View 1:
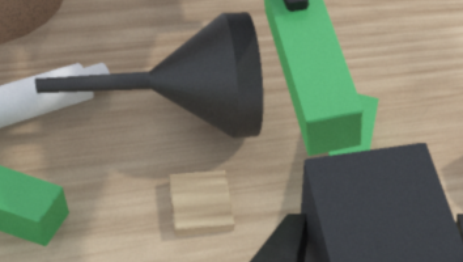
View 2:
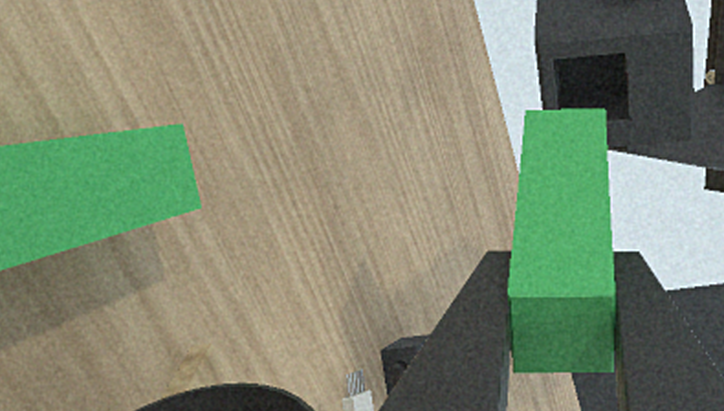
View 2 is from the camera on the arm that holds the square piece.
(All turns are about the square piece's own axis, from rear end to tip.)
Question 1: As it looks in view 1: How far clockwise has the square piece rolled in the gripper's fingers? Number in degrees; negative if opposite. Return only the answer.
+1
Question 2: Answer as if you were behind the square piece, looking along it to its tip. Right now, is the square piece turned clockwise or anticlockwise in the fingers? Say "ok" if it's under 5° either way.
ok
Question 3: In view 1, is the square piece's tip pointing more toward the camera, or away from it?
Toward
